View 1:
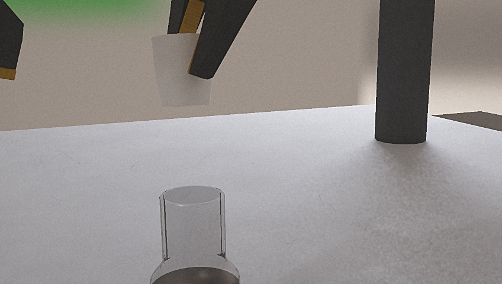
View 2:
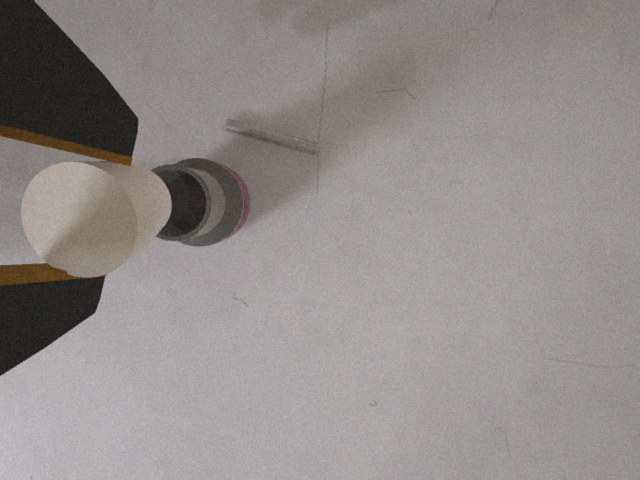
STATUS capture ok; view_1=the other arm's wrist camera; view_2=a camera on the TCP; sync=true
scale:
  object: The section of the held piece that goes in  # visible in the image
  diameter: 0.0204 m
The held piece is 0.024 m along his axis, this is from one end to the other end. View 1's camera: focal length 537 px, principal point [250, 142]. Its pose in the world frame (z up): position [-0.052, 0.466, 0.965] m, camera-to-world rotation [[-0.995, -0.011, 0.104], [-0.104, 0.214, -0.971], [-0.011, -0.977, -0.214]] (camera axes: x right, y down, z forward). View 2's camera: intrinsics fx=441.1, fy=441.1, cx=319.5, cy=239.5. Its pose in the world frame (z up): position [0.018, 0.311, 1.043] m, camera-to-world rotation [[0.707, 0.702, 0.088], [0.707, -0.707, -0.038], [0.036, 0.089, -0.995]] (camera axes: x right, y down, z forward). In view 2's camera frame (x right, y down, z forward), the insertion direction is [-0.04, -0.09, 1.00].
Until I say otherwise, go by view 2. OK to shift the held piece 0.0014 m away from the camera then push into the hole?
Not yet. Tilt the held piece's rear end 8° up in the image and 4° toward the camera, pivoting on its leading end. Then make that move, and push it straight in.
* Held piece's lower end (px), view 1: [186, 105]
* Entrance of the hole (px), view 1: [192, 194]
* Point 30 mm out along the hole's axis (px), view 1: [189, 113]
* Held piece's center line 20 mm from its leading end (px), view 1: [183, 48]
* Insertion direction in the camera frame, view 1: [0.01, 0.98, 0.21]
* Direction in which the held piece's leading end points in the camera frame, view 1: [0.05, 1.00, 0.06]
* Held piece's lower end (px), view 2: [136, 202]
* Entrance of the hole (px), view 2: [172, 203]
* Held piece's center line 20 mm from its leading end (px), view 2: [90, 217]
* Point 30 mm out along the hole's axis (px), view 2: [135, 203]
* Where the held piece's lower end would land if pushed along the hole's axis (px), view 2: [176, 201]
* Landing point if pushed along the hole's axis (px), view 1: [189, 195]
